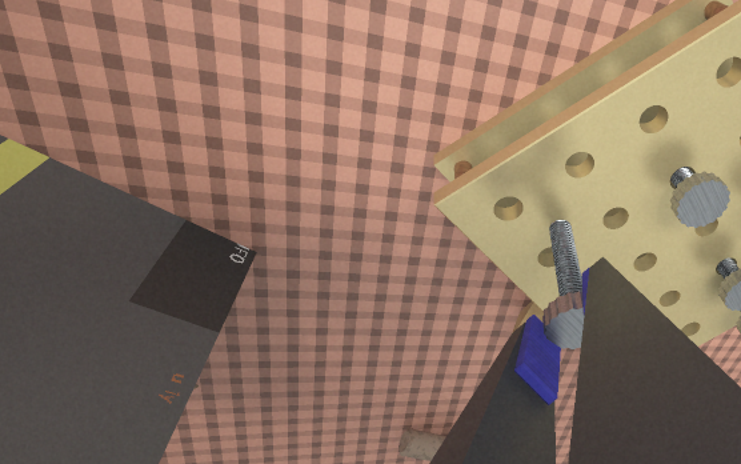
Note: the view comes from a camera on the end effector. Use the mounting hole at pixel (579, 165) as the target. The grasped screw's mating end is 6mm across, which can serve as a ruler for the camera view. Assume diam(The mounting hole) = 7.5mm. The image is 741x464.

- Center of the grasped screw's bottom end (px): (560, 227)
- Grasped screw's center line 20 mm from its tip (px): (570, 286)
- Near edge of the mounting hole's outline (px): (575, 153)
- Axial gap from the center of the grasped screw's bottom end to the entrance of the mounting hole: 2.3 mm
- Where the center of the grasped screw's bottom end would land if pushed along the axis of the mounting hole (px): (558, 221)
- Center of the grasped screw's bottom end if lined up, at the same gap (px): (582, 169)
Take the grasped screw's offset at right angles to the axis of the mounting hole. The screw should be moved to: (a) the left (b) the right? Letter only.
b
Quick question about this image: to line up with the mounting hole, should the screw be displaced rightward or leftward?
It should be displaced rightward.
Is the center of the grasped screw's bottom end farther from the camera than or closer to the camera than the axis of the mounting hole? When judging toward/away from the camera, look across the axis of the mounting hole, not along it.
Farther
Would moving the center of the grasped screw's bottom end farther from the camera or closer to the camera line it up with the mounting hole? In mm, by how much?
14.2 mm closer
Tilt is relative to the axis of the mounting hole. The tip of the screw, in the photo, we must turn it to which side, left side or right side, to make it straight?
left
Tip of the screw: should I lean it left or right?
Left.
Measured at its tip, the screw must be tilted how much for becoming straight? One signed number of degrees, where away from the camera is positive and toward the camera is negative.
+2°
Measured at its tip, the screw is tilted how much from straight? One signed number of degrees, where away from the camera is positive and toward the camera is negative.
-2°
